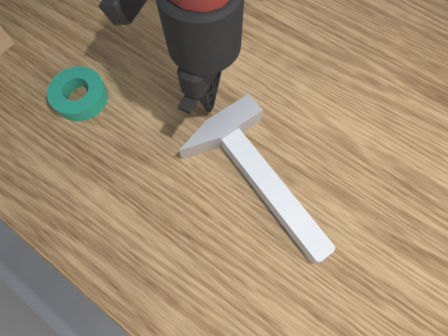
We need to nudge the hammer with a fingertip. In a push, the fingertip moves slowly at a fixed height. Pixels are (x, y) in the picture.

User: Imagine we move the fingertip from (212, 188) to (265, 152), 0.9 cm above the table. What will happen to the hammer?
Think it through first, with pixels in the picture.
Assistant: In the picture, it goes mostly right.
The center of mass is at (230, 132).
The push's line passes below the center of mass.
Pushing right, below the center of mass, turns it counterclockwise.
Answer: It slides, and turns counterclockwise by about 40° (seen from above).
